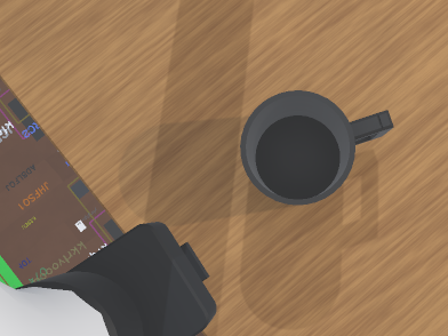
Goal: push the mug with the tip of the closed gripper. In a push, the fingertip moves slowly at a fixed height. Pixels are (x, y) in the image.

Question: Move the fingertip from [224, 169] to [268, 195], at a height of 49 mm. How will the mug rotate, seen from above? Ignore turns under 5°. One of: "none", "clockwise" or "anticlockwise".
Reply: anticlockwise
